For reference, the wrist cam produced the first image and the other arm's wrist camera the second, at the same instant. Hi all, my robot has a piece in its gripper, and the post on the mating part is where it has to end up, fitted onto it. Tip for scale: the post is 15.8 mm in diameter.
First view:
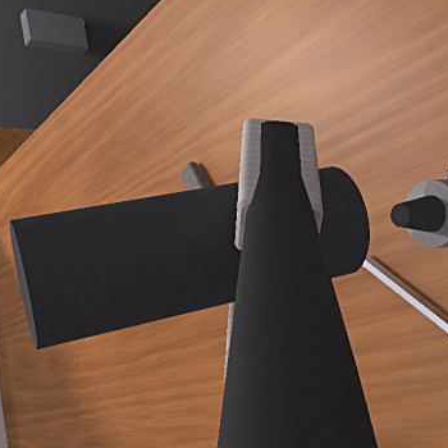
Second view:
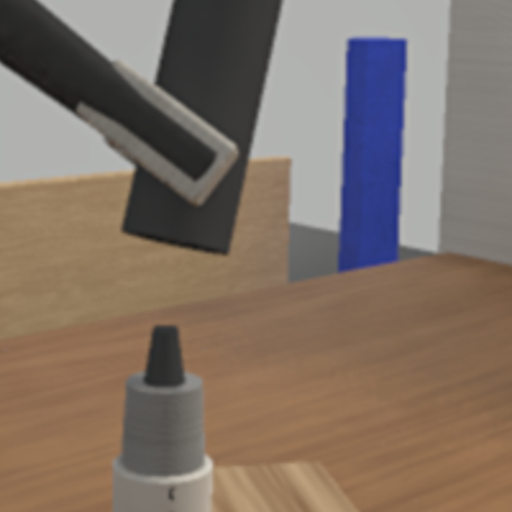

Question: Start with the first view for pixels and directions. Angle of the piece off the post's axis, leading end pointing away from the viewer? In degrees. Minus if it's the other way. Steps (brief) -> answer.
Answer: If it were straight, the piece would be seen about 43° from end-on
It's seen about 60° from end-on
Its rear end leans 60 - 43 = 17° away from the viewer, so its leading end points toward the viewer
=> -17
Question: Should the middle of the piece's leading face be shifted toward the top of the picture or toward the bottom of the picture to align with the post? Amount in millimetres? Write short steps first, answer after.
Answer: Leading end at (340, 220), post at (399, 215)
Gap along the axis ≈ 15.5 mm
Pushed straight on, it lands at (393, 217)
Its miss has a component of 2.1 px toward the bottom of the picture
Scale that way ≈ 4.98 px/mm
Offset = 2.1 / 4.98 = 0.4 mm
=> Up, 0.4 mm
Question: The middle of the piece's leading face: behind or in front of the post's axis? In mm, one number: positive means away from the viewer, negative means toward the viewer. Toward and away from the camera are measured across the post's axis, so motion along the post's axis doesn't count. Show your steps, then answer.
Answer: The first view: leading end at (340, 220), post at (399, 215)
The second view: leading end at (174, 243), post at (165, 327)
Let g be the gap along the axis, d the offset away from the first view's camera, and s the offset downward in the first view
s ≈ 0.4 mm
In the first view it looks 11.0 mm out along the axis: 0.62 g + 0.78 d = 11.0
In the second view it looks 15.3 mm out along the axis: 0.96 g + 0.12 d + 0.24 s = 15.3
Solving: g = 15.6 mm, d = 1.7 mm
=> 1.7
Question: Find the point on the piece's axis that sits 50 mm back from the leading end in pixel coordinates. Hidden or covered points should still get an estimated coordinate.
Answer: (68, 275)
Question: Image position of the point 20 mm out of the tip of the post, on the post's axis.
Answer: (329, 218)
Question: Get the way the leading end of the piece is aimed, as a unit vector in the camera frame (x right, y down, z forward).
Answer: [0.90, -0.19, 0.39]
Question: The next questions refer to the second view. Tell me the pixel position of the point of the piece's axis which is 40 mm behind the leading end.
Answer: (220, 34)
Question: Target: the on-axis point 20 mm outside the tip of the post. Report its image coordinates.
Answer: (167, 220)
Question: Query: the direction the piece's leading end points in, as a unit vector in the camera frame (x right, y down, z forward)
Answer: [-0.21, 0.97, -0.13]
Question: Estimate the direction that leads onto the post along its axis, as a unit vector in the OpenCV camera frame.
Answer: [-0.02, 0.99, 0.12]
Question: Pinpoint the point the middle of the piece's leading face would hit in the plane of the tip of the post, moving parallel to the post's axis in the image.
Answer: (172, 326)
